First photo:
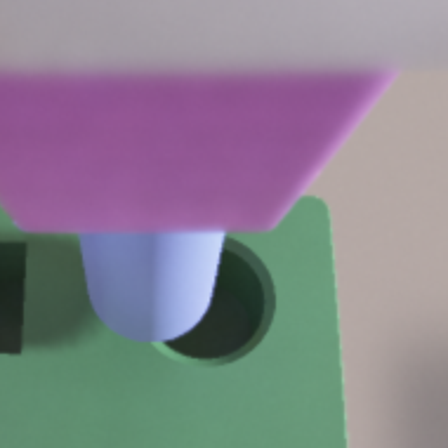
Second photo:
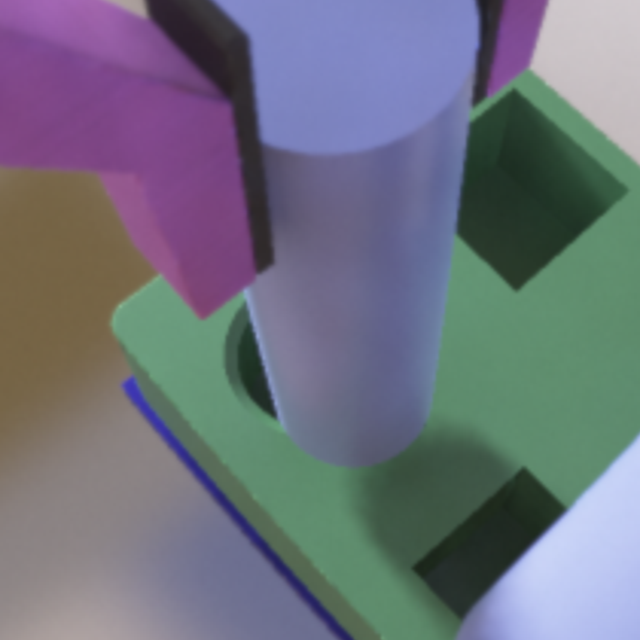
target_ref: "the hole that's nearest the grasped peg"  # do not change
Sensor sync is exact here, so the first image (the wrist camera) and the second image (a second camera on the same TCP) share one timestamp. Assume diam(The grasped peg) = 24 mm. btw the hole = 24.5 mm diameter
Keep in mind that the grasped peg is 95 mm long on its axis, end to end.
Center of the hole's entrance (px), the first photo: (205, 298)
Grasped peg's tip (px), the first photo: (150, 283)
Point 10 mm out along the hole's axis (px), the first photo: (208, 283)
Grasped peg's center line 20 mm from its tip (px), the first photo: (150, 245)
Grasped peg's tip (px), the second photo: (353, 391)
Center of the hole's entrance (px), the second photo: (312, 352)
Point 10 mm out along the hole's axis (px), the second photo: (310, 329)
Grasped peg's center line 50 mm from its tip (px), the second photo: (344, 256)
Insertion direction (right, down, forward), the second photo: [0.00, 0.54, 0.84]
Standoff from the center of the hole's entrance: 0.007 m
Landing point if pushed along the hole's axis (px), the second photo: (353, 405)
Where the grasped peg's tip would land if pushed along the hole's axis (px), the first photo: (149, 293)
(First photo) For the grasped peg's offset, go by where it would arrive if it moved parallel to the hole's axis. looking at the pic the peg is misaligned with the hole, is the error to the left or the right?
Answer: to the left
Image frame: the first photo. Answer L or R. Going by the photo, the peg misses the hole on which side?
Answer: L
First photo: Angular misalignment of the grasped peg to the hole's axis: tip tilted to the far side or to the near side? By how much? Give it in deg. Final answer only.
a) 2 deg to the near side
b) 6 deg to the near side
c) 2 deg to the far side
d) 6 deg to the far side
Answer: a
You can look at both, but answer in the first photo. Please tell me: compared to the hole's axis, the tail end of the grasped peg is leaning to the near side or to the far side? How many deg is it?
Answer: Far side, 2 deg
